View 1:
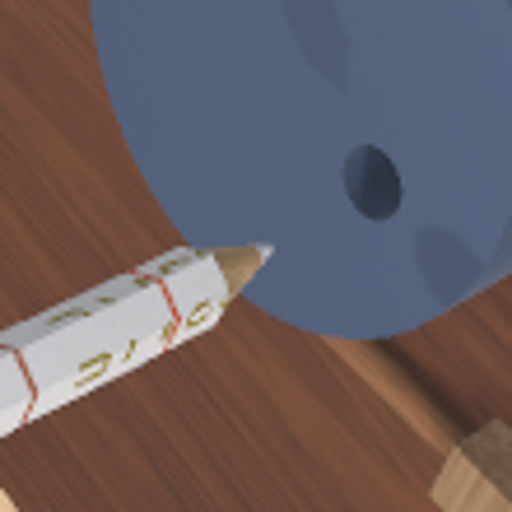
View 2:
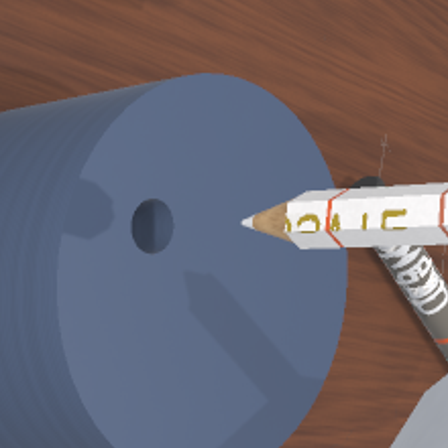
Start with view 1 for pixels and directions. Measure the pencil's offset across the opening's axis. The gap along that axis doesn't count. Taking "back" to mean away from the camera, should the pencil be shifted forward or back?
back
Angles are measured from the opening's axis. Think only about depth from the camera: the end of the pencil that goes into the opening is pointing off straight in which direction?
Away from the camera
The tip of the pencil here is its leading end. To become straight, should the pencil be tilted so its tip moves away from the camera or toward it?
It should be tilted so its tip moves toward the camera.
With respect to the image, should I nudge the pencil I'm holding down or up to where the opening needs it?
up
